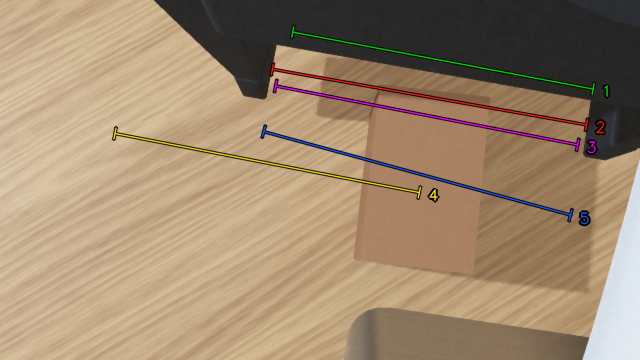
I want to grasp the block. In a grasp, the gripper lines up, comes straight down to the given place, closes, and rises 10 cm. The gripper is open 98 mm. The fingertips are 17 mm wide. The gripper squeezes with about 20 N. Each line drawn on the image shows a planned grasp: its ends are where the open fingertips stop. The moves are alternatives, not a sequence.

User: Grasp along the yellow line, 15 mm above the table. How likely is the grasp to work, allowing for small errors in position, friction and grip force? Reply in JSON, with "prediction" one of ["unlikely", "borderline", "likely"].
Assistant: {"prediction": "unlikely"}

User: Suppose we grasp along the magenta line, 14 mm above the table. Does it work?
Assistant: Yes.

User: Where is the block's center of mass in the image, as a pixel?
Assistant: (416, 184)
